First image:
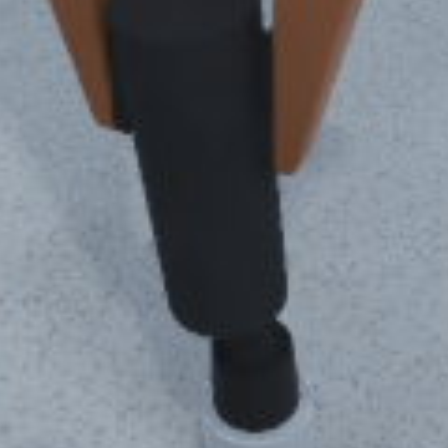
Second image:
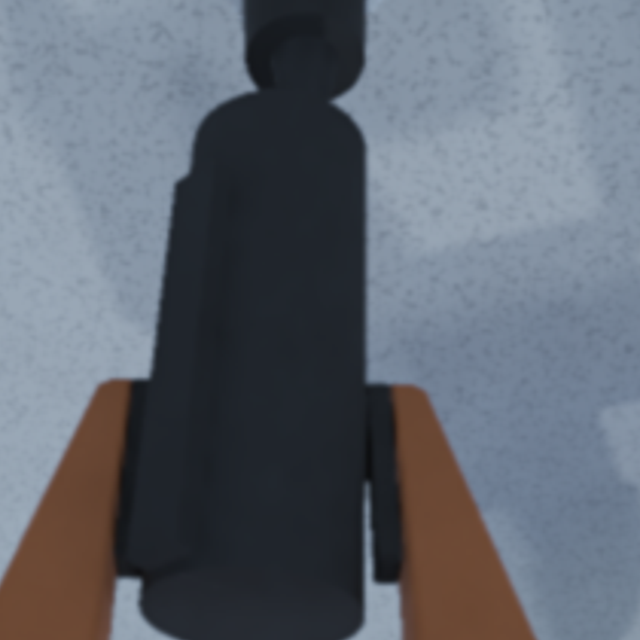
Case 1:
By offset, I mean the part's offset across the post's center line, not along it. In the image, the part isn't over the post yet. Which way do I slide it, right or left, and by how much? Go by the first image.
Right, 3.0 mm
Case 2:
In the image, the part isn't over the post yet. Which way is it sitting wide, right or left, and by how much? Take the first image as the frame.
Left, 3.0 mm
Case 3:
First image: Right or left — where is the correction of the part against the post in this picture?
Right
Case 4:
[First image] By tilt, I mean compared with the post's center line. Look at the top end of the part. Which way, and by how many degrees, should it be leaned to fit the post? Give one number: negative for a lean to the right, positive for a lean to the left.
-2°
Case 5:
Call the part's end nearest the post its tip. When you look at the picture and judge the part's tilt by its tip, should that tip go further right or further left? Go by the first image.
The tip should go further left.
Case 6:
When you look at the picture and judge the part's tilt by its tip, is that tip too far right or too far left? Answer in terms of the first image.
The tip is too far right.
